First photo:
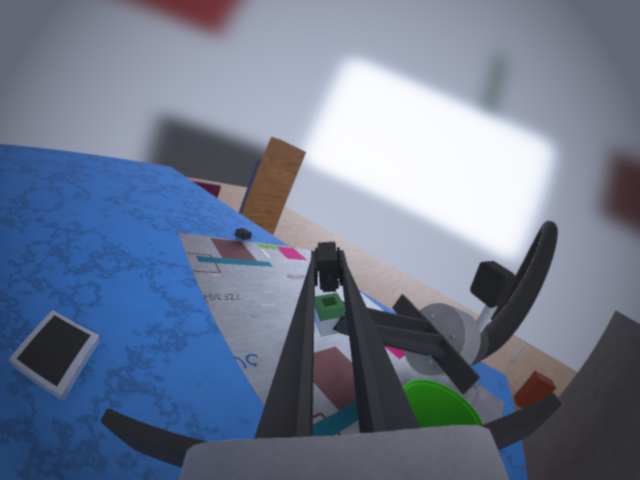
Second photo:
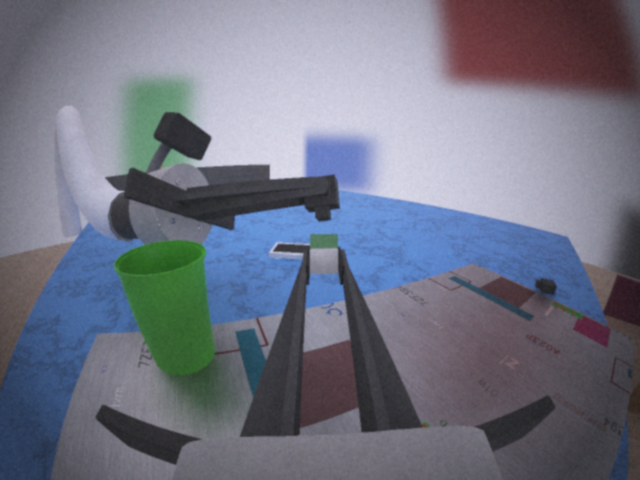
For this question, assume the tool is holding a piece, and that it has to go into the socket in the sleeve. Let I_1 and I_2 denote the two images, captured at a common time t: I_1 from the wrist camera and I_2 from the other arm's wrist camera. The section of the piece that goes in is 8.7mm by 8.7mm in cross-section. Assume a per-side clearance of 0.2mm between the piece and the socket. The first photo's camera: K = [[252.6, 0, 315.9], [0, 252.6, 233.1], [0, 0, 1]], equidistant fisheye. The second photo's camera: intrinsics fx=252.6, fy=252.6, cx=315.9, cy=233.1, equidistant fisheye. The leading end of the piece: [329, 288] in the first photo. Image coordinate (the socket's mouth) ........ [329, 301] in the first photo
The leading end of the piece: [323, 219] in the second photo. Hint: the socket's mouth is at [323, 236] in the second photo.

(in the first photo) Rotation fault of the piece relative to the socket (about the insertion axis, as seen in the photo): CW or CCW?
CW

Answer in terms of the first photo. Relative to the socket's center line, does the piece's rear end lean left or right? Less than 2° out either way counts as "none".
left

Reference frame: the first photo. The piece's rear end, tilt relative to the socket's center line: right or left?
left

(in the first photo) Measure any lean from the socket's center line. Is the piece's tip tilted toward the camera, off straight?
No.

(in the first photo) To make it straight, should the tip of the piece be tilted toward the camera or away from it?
The tip should be tilted 4° toward the camera.

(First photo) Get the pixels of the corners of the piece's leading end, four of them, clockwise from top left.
[322, 284], [335, 283], [336, 291], [323, 292]

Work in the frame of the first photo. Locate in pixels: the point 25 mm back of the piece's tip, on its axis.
[327, 255]

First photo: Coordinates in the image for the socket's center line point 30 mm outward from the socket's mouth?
[329, 262]

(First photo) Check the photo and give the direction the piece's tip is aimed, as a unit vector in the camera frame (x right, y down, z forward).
[0.08, 0.89, 0.44]

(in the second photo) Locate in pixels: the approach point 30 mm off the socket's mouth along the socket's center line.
[323, 191]

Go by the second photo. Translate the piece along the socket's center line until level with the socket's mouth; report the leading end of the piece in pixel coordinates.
[323, 236]

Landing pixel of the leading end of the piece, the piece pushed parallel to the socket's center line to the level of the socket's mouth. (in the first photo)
[329, 301]

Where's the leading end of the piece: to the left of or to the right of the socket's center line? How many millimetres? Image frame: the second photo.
left, 0.1 mm
